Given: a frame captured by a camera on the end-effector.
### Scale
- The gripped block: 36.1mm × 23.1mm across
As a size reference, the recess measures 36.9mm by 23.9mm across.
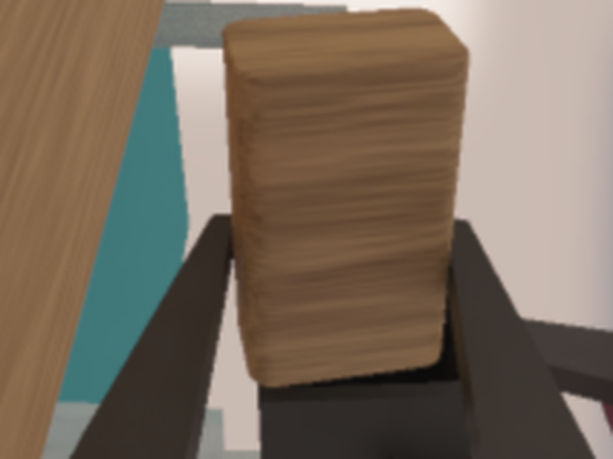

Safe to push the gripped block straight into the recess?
No. Swing the gripped block's rear end 6° toward the viewer, pivoting on its tip. Turn it 9° clockwise, as seen from its rear end. Shift the gripped block 6.3 mm to the right and 3.5 mm away from the viewer. Then guide it straight in.
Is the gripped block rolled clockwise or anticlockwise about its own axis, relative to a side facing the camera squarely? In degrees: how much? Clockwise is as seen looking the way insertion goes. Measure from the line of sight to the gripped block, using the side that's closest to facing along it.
anticlockwise, 13°
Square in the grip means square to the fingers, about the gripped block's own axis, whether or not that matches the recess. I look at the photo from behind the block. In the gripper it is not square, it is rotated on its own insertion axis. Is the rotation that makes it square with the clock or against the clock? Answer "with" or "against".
with
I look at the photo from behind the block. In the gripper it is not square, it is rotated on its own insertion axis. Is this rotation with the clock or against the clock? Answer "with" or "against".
against
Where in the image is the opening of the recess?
(369,337)
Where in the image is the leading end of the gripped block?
(336,336)
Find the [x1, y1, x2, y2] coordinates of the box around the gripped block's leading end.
[236, 290, 443, 389]
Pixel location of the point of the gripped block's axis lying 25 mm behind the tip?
(338,227)
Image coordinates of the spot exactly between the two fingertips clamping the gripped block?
(339,229)
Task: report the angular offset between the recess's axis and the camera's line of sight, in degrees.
44°
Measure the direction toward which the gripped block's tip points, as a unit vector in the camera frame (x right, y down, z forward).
[0.00, 0.84, 0.55]
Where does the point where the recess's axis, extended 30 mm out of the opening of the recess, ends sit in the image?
(377,218)
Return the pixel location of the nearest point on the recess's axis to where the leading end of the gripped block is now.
(370,325)
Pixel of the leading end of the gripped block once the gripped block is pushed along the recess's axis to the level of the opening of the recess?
(336,348)
